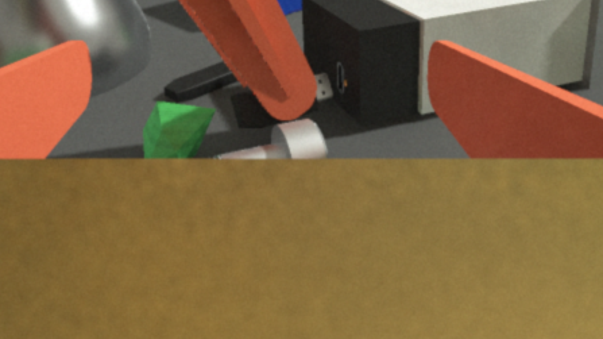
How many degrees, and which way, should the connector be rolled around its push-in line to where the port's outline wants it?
26° clockwise.
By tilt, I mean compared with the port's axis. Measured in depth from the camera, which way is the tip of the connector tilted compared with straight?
Away from the camera
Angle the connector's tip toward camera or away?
toward
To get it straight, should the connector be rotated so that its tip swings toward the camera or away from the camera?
Toward the camera
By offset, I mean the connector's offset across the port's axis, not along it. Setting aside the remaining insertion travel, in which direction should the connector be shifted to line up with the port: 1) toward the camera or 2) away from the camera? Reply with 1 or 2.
2
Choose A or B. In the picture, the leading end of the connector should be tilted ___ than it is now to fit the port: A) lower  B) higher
A
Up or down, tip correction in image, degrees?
Down 5°
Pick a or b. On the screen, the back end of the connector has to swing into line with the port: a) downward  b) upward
b
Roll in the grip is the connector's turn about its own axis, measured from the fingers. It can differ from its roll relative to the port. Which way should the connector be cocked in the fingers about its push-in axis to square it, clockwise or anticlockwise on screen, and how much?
clockwise, 26°
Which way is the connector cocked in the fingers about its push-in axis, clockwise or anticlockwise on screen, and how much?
anticlockwise, 26°
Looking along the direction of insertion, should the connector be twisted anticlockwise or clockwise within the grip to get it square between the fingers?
clockwise
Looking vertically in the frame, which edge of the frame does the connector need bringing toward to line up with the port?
The top edge
